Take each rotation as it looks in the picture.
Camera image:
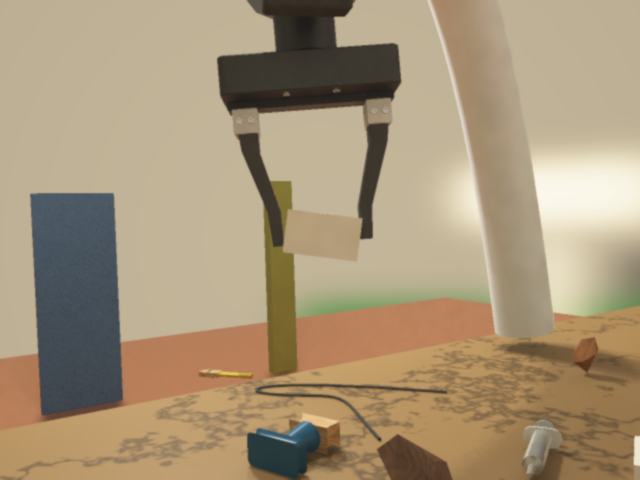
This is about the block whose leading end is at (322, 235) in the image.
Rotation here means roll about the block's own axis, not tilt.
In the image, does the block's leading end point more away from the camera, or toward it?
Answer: toward

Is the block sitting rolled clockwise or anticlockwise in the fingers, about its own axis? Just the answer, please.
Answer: clockwise
